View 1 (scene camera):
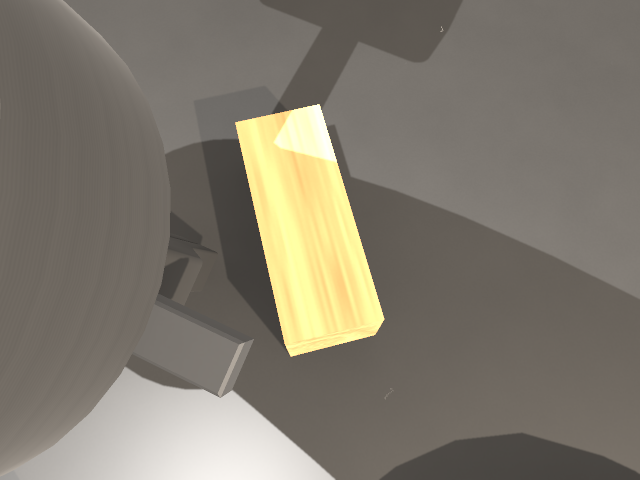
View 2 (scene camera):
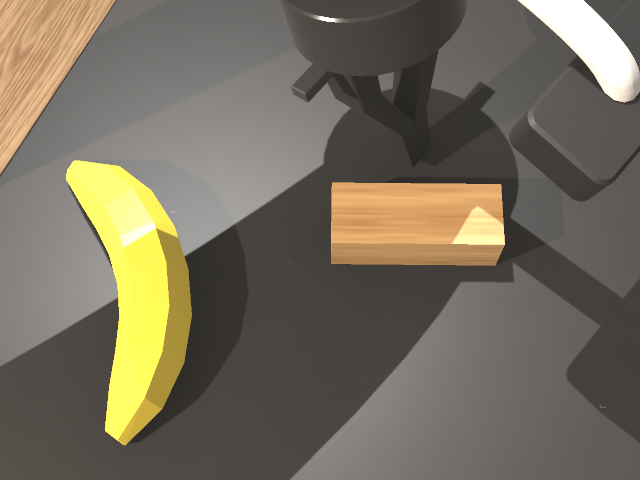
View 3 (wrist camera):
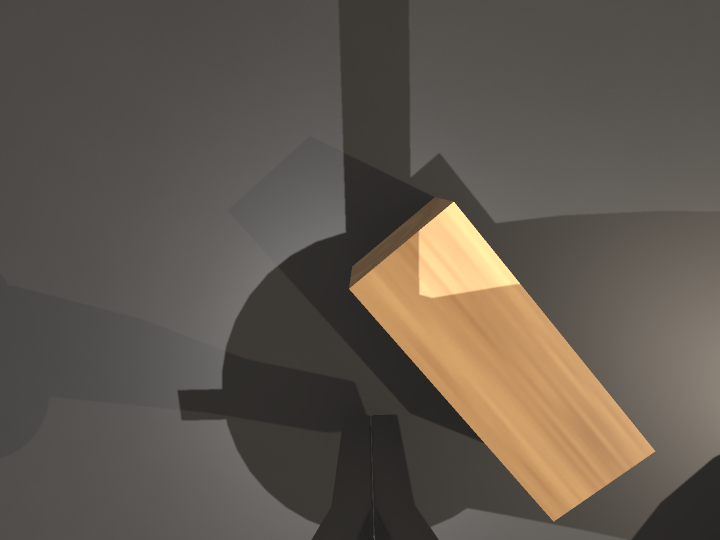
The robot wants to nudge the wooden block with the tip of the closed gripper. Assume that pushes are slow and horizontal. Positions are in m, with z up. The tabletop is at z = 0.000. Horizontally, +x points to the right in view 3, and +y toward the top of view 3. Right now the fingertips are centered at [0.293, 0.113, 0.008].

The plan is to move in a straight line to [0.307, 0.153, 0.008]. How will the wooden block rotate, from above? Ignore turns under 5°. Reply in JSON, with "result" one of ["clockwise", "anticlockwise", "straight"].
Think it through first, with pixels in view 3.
The push goes from [371, 434] to [421, 302].
In view 3, it goes mostly up.
The center of mass is at [491, 351]. Projected to the push's height, it's at [485, 343].
The push's line passes left of the center of mass.
Pushing up, left of the center of mass, turns it clockwise.
Answer: {"result": "clockwise"}

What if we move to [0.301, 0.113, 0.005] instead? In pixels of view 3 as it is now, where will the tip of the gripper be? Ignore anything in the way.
[396, 428]

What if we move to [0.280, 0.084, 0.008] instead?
[327, 521]

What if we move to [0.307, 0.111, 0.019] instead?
[424, 463]
